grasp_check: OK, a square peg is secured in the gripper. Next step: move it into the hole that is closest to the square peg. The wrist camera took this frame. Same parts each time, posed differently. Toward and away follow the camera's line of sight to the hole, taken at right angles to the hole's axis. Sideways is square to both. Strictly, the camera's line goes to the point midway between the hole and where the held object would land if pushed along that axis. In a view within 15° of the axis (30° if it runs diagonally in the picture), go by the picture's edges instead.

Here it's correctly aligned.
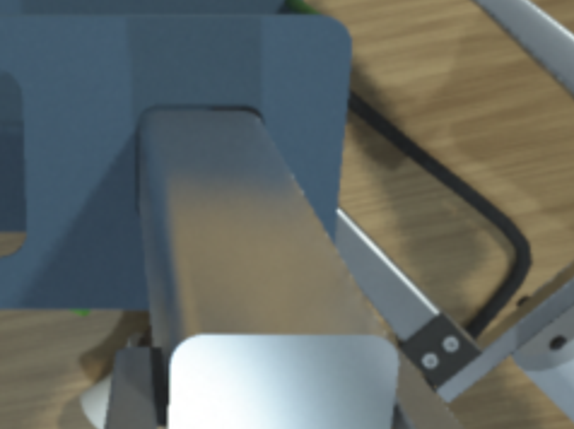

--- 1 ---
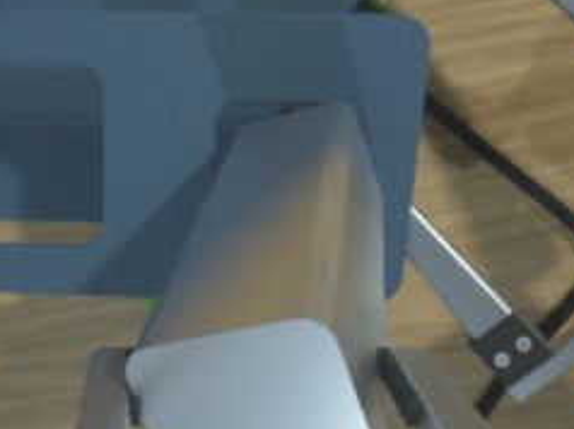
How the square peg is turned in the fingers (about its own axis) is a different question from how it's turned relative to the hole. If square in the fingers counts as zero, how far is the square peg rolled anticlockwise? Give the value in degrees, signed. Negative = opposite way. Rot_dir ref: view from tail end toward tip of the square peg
22
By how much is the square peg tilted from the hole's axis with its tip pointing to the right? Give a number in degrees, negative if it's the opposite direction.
12
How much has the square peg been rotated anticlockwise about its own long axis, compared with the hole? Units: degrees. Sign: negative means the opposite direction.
22
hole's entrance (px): (274, 161)
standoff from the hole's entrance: 11.3 mm

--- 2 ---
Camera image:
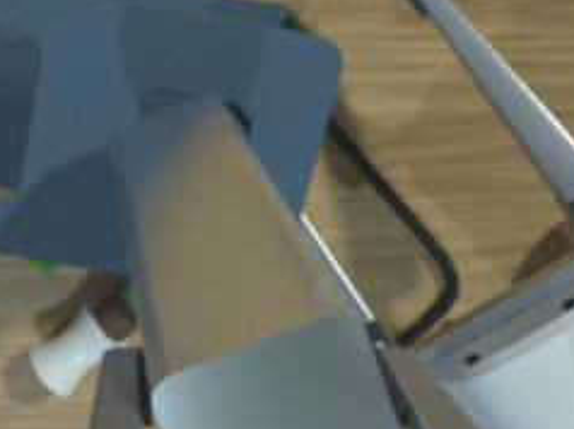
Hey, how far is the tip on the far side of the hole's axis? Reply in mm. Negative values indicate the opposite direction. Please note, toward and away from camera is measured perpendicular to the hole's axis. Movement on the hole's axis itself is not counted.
-6.7
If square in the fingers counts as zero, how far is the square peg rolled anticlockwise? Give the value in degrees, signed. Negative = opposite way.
22
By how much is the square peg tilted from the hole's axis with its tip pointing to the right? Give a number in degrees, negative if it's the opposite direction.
-3
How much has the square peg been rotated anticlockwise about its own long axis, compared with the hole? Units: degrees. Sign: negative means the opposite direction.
33
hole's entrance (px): (187, 151)
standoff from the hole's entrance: 27.5 mm

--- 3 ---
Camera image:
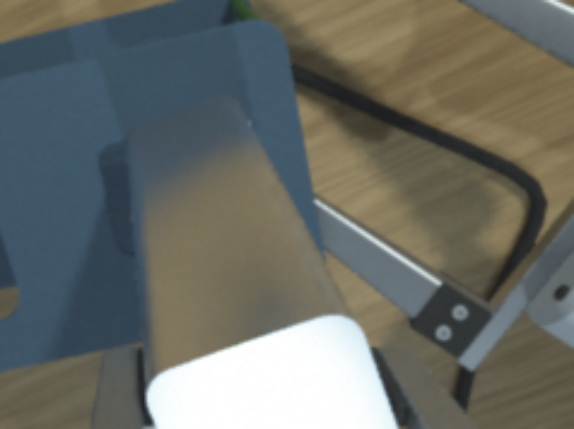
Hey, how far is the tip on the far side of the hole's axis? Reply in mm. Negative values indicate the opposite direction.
-6.7
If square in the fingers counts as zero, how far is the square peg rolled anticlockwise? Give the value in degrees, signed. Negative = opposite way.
22
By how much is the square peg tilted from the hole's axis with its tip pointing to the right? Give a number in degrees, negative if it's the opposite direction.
0
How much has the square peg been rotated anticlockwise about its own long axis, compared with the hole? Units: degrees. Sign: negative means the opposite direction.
8
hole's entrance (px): (167, 192)
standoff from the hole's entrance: 0.4 mm

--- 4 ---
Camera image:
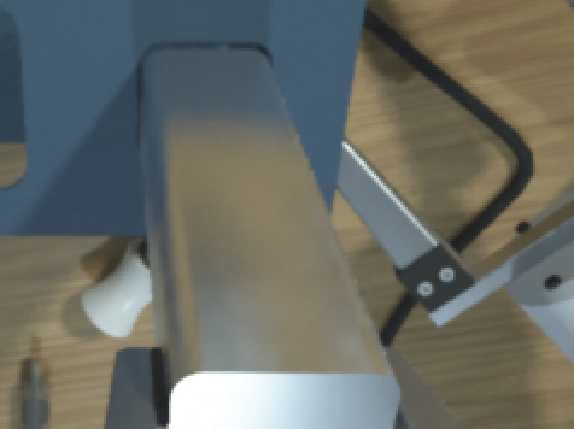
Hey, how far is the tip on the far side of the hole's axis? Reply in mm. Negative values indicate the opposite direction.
-0.3
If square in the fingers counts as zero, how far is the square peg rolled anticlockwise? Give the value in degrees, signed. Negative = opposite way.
0
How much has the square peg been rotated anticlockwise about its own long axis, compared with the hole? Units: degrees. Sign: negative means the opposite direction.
0
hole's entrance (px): (203, 102)
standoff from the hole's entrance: 2.8 mm

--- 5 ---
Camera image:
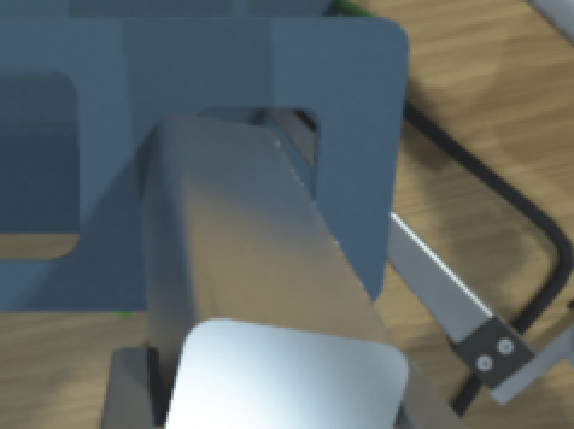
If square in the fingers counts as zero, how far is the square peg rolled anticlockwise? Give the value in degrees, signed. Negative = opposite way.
-9
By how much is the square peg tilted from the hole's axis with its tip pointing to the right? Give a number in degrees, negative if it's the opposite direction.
1
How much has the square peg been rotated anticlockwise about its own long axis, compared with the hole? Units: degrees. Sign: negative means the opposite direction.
-9
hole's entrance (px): (253, 168)
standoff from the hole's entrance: 1.4 mm

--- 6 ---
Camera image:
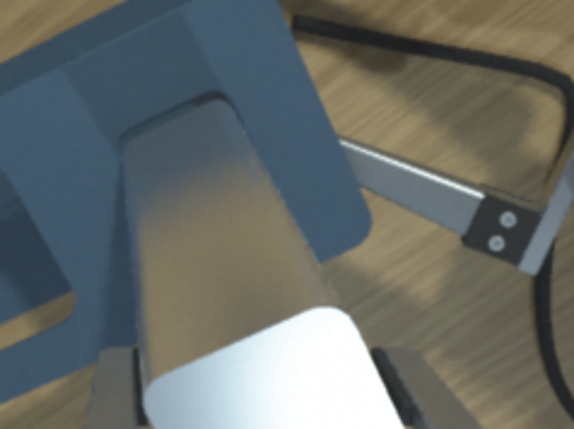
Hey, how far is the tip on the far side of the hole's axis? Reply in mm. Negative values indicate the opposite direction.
-0.2
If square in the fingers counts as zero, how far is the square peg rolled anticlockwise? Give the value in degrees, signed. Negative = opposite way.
27
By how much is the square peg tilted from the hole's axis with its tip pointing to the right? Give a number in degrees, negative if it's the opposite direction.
0
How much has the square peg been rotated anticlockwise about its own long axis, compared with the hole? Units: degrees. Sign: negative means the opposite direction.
0
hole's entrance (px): (193, 164)
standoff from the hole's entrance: 6.7 mm

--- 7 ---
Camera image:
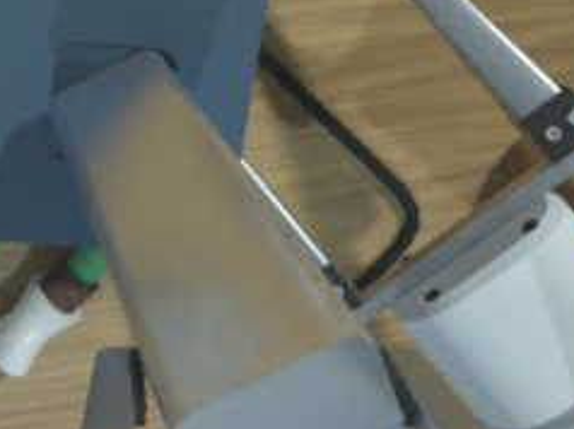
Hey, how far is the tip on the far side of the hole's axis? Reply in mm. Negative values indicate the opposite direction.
0.7
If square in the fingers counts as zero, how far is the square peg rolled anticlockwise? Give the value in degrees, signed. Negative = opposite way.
24
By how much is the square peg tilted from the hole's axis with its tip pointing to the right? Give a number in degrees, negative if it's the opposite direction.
-7
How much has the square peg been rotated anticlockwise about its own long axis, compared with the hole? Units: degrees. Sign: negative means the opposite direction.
30
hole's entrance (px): (110, 106)
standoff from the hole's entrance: 14.9 mm
